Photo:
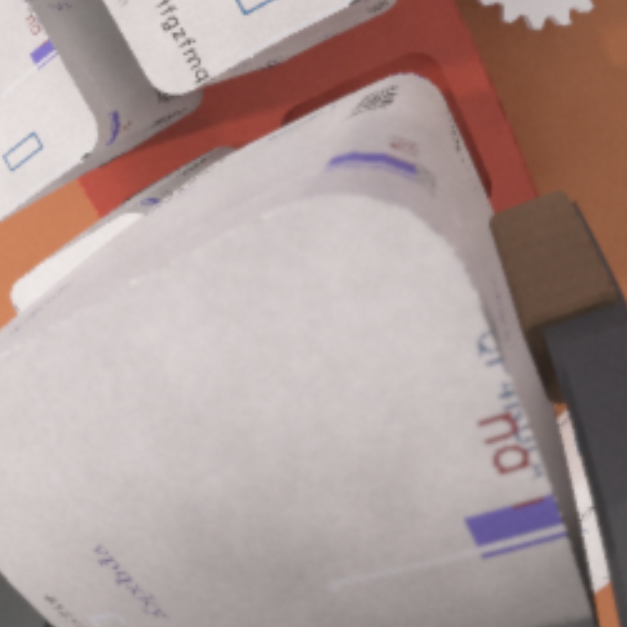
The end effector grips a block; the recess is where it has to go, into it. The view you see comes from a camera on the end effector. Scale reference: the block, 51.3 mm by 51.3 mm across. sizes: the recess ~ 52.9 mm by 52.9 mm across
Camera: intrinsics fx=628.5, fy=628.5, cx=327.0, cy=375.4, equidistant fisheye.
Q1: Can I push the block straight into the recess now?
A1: Yes. It's lined up and straight, so guide it straight in.
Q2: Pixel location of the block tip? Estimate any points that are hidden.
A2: x=359, y=238
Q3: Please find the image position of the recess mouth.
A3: x=386, y=157
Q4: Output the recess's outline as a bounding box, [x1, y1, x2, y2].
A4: [271, 43, 499, 261]
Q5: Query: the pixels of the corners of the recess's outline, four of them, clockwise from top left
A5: x=271, y=117, x=429, y=43, x=499, y=201, x=348, y=261
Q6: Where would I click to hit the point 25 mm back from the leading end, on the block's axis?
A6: x=341, y=290
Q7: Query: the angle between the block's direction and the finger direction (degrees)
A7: 16
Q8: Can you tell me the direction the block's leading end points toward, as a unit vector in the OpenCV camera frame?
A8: [0.16, -0.52, 0.84]
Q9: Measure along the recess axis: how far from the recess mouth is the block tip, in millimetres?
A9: Can't tell exactly from nearly end-on: roughly 70 to 91 mm. A side view would settle it.
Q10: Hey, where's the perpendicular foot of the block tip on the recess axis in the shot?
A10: x=359, y=239
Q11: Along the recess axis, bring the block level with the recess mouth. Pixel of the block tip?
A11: x=386, y=156
